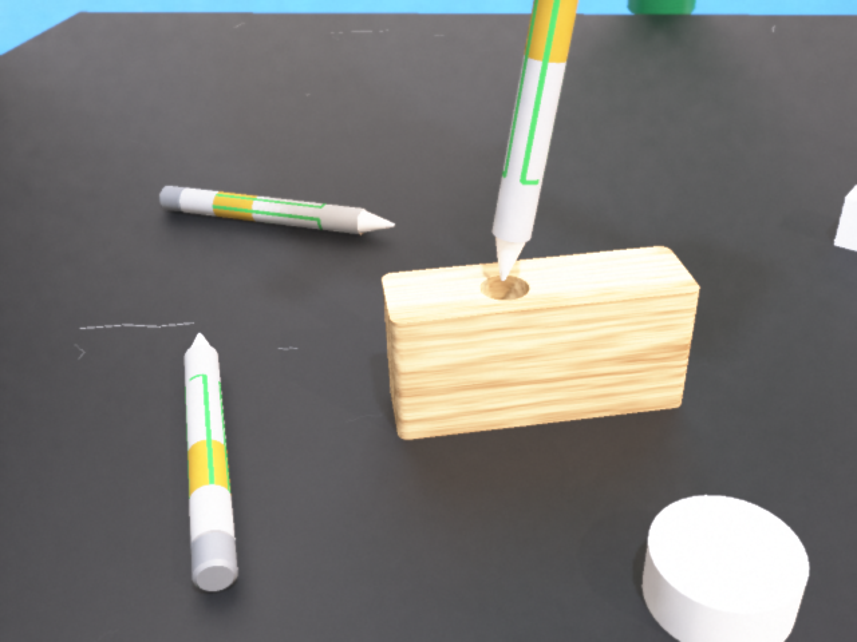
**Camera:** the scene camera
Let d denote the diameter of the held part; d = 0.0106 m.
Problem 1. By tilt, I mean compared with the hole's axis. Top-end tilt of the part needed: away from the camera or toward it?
The top end needs tilting 5° toward the camera.
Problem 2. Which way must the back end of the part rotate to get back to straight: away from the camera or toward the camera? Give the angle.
Toward the camera, 5°
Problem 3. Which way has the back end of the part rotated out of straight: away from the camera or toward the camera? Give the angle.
Away from the camera, 5°
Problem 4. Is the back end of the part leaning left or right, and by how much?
Right, 9°
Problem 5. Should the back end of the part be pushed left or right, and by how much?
Left, 9°
